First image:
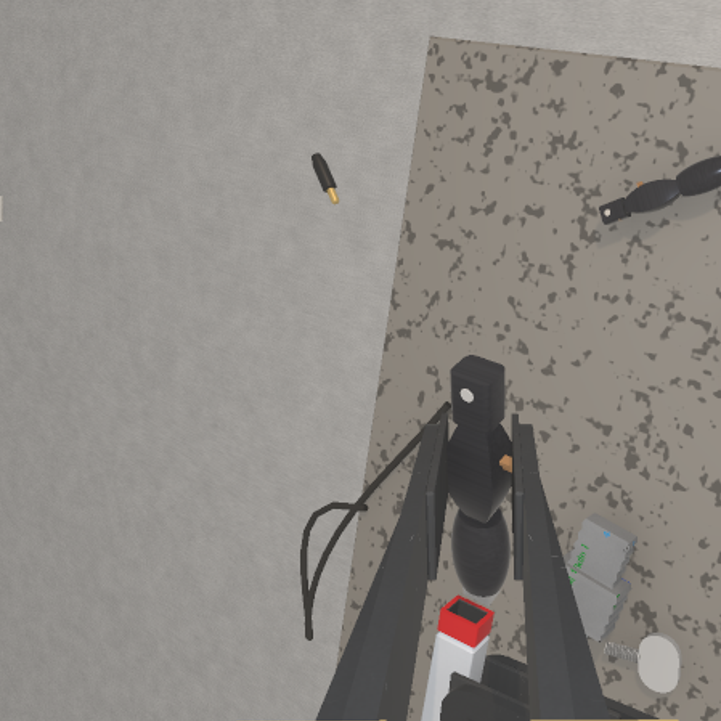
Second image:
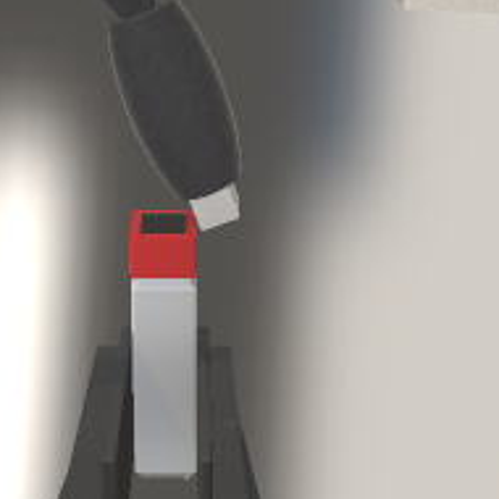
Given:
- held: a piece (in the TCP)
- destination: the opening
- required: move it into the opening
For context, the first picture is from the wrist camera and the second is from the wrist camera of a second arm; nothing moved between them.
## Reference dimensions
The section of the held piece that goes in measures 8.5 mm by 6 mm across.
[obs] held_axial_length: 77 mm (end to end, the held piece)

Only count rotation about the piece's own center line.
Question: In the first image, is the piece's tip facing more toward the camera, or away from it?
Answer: away
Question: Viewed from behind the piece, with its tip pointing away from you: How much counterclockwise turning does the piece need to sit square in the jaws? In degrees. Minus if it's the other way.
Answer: 31
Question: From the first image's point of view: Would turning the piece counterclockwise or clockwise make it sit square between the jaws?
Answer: counterclockwise
